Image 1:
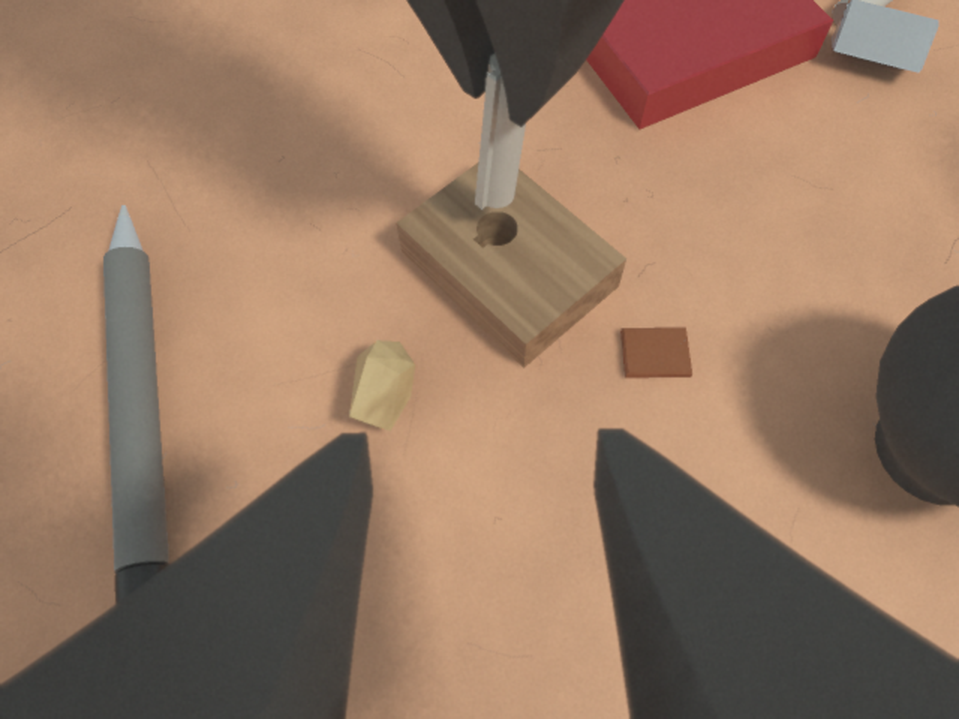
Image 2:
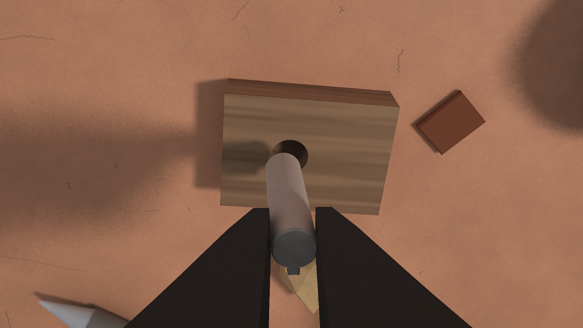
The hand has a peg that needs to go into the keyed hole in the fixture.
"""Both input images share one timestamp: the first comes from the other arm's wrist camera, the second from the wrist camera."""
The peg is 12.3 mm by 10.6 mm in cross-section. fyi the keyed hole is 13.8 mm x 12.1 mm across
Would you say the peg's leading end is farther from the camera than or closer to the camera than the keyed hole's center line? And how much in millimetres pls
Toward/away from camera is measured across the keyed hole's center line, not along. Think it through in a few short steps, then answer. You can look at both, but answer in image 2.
Image 2: tip at [282, 168], keyed hole at [289, 156]
Image 1: tip at [495, 194], keyed hole at [497, 228]
Let g be the gap along the axis, d the offset away from image 2's camera, and s the offset to the right in image 2
s ≈ -2.4 mm
In image 2 it looks 3.4 mm out along the axis: 0.44 g + 0.9 d + 0.01 s = 3.4
In image 1 it looks 9.5 mm out along the axis: 0.58 g - 0.64 d - 0.5 s = 9.5
Solving: g = 12.0 mm, d = -2.1 mm
Final answer: Closer, 2.1 mm
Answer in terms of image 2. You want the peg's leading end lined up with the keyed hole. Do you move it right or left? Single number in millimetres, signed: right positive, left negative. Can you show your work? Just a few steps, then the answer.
Tip at [282, 168], keyed hole at [289, 156]
Gap along the axis ≈ 12.0 mm
Pushed straight in, it lands at [282, 151]
Its miss has a component of 7.3 px left
Scale that way ≈ 3.08 px/mm
Offset = 7.3 / 3.08 = 2.4 mm
Final answer: 2.4
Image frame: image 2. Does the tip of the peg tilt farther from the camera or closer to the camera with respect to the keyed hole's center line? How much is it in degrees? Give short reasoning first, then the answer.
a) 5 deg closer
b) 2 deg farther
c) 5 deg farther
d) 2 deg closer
Tip at [282, 168]
30 mm back along its center line: [289, 215]
If it were straight, that would be at [285, 223]
The difference has a component of 8.0 px closer to the camera
At about 3.37 px/mm, that's 8.0 / 3.37 = 2.4 mm
Its rear end leans asin(2.4 / 30) = 5° that way, so its tip points farther from the camera
Final answer: c
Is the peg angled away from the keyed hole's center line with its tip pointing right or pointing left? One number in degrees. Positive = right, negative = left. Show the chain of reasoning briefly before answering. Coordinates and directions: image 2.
Tip at [282, 168]
30 mm back along its center line: [289, 215]
If it were straight, that would be at [285, 223]
The difference has a component of 4.9 px right
At about 4.0 px/mm, that's 4.9 / 4.0 = 1.2 mm
Its rear end leans asin(1.2 / 30) = 2° that way, so its tip points left
Final answer: -2
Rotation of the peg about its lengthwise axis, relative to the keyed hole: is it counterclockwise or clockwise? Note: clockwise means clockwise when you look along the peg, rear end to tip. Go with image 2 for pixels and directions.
Counterclockwise
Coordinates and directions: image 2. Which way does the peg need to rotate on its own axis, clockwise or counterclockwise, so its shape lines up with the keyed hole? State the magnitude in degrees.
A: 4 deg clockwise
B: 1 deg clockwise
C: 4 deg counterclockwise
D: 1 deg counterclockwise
A
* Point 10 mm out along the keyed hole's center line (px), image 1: [497, 207]
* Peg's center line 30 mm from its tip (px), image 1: [505, 114]
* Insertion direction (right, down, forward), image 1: [0.02, 0.43, 0.90]
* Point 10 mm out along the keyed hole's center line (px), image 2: [290, 170]
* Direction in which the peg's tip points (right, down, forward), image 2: [-0.07, -0.37, 0.93]
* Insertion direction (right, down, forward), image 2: [-0.03, -0.45, 0.89]
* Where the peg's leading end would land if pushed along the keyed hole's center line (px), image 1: [495, 219]
